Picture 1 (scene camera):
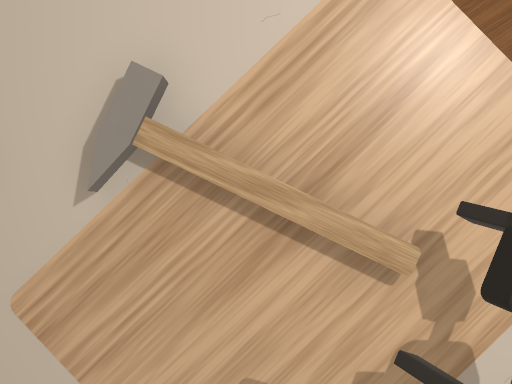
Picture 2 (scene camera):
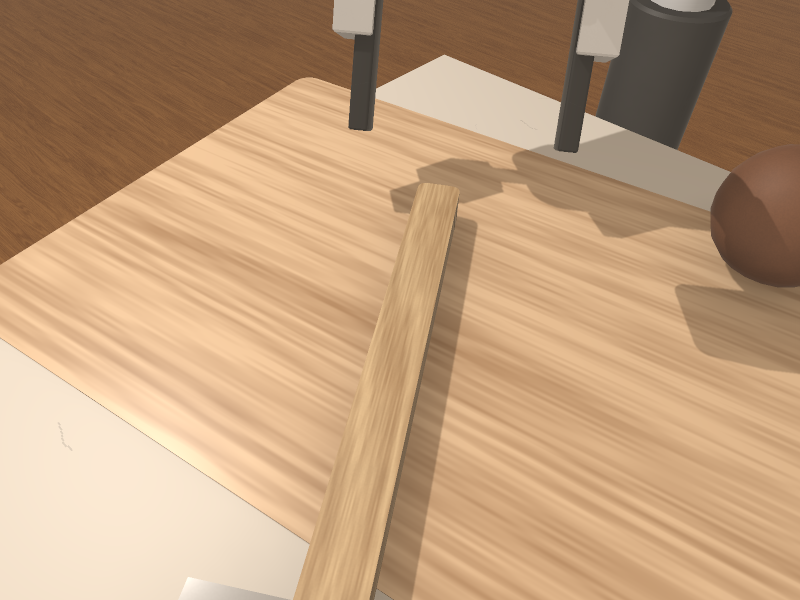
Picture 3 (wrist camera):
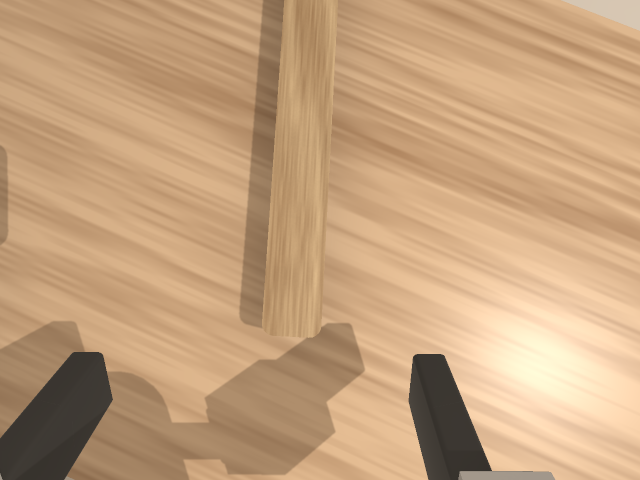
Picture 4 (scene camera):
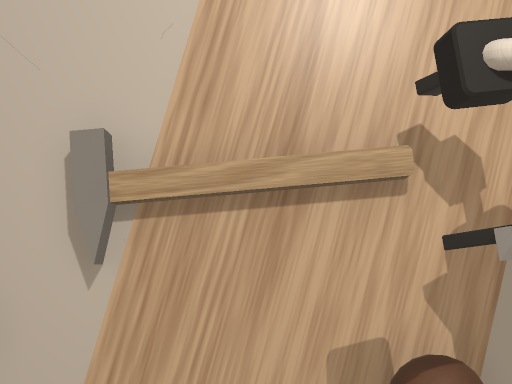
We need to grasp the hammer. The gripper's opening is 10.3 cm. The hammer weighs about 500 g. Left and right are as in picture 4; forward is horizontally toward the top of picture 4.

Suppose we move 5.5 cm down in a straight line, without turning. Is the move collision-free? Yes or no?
No
